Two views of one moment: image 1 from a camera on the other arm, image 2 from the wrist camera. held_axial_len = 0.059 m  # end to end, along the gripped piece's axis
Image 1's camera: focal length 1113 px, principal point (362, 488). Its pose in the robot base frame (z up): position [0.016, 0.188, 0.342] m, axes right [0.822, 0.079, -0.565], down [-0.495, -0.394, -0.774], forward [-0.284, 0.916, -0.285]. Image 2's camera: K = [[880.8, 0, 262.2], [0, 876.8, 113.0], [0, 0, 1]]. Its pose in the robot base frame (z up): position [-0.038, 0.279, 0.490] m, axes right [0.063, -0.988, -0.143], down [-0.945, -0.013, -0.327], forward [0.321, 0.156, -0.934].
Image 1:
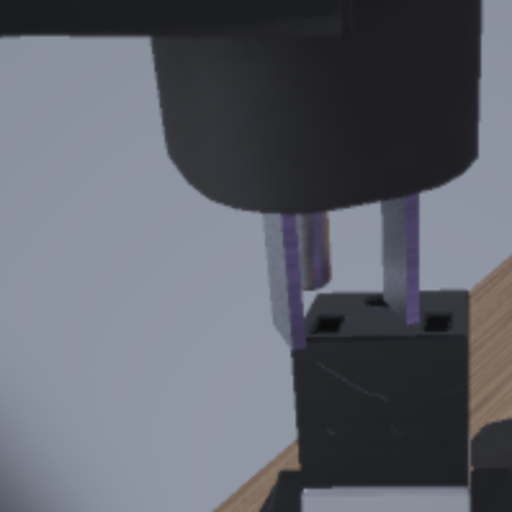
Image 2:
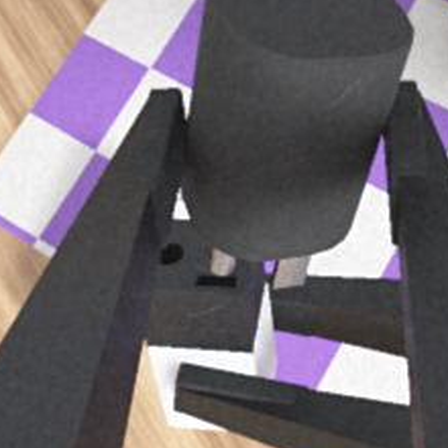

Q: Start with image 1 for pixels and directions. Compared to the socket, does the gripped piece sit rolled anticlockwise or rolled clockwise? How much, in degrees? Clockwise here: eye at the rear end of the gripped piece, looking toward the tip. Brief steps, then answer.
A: Across its tip, its midline runs from (267, 319) to (389, 291)
Matched to the socket, that would run from (265, 304) to (394, 305)
So it's rolled about 27° anticlockwise
Final answer: 27° anticlockwise
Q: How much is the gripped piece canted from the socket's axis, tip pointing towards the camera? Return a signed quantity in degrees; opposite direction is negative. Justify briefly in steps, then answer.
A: If it were straight, the gripped piece would be seen about 76° from end-on
It's seen about 62° from end-on
Its rear end leans 76 - 62 = 14° nearer to the camera, so its tip points further from the camera
Final answer: -14
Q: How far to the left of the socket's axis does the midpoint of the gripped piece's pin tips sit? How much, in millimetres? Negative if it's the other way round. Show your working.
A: Tip at (329, 305), socket at (385, 311)
Gap along the axis ≈ 3.9 mm
Pushed straight in, it lands at (331, 339)
Its miss has a component of 55.4 px to the left
Scale that way ≈ 8.68 px/mm
Offset = 55.4 / 8.68 = 6.4 mm
Final answer: 6.4
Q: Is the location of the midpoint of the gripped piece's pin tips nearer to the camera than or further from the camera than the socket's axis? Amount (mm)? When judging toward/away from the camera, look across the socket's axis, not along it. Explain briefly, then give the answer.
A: Image 1: tip at (329, 305), socket at (385, 311)
Image 2: tip at (250, 263), socket at (197, 253)
Let g be the gap along the axis, d the offset away from image 1's camera, and s the offset to the right in image 1
s ≈ -6.4 mm
In image 1 it looks 1.0 mm out along the axis: 0.97 g + 0.24 d + 0.01 s = 1.0
In image 2 it looks 9.5 mm across the axis (right is positive): -0.97 d + 0.24 s = 9.5
Solving: g = 3.9 mm, d = -11.4 mm
Final answer: 11.4 mm nearer
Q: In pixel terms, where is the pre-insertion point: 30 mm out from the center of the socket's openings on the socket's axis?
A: (375, 42)
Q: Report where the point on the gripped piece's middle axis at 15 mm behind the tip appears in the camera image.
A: (321, 172)
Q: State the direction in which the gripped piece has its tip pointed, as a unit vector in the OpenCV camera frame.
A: [0.03, 0.79, 0.61]
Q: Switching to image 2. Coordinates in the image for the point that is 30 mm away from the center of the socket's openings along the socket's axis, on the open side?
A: (174, 140)
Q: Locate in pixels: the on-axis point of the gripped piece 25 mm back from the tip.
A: (272, 167)
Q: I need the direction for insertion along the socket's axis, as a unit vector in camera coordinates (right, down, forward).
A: [0.09, 0.78, 0.62]
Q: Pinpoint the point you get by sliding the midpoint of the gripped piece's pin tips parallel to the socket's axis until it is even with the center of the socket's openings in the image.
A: (252, 276)
